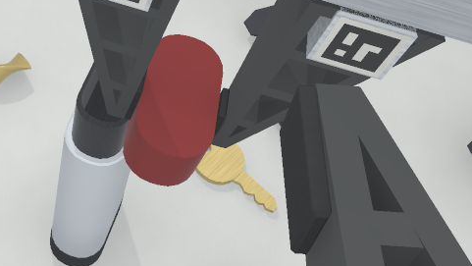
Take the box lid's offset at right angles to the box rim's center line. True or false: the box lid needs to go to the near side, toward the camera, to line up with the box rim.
False
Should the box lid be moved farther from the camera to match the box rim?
Yes
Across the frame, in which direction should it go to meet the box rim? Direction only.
left
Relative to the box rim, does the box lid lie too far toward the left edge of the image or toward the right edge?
It lies too far toward the right edge.
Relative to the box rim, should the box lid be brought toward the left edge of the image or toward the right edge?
It should be brought toward the left edge.
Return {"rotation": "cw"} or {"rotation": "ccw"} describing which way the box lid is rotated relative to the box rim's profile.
{"rotation": "ccw"}
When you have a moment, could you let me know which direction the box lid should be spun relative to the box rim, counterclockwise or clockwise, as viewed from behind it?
Clockwise
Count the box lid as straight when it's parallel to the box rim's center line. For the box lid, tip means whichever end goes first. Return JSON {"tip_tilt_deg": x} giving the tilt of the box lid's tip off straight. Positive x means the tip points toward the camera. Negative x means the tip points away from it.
{"tip_tilt_deg": 3}
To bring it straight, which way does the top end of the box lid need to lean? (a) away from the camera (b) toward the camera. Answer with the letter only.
b
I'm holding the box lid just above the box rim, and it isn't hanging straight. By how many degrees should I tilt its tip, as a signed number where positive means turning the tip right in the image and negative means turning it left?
5°
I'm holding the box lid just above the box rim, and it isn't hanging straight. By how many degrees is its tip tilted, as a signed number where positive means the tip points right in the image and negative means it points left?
-5°
